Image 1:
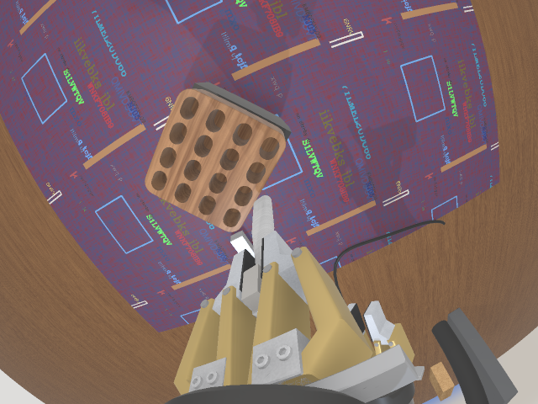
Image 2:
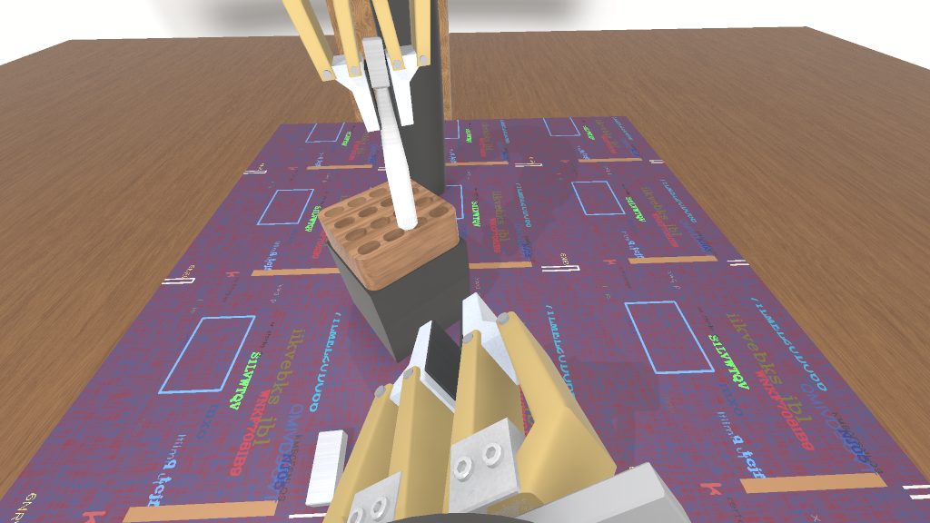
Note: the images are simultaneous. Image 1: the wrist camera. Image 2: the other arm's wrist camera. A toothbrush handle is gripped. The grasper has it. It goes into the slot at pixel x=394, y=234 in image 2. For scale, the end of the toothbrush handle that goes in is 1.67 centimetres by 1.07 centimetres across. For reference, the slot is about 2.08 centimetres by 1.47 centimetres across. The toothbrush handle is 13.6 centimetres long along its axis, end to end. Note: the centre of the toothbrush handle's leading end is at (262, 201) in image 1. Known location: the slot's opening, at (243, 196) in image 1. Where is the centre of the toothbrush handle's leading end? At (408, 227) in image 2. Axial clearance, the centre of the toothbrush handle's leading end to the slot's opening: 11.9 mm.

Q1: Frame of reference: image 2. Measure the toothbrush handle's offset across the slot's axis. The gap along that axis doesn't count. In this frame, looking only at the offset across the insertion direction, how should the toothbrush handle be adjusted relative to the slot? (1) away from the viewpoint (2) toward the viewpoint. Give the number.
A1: 1

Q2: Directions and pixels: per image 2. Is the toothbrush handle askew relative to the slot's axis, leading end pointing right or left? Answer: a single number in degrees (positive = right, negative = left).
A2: -2.5

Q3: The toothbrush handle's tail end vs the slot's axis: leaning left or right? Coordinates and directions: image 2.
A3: right

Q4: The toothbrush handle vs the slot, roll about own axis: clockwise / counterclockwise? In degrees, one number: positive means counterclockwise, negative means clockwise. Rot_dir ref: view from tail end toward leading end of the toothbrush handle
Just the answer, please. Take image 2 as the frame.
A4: -25.6

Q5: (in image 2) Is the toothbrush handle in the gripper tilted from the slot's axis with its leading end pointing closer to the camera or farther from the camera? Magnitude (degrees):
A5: 1.5 degrees farther
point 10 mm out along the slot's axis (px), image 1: (242, 200)
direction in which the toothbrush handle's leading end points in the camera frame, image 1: [-0.03, -0.37, 0.93]
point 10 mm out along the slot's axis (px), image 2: (391, 225)
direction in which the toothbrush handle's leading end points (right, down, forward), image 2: [0.04, 0.73, 0.69]
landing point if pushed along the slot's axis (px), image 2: (411, 238)
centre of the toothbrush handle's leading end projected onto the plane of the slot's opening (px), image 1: (263, 196)

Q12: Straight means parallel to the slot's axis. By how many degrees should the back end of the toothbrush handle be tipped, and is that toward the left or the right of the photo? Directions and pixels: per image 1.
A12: 2.7°, toward the left.
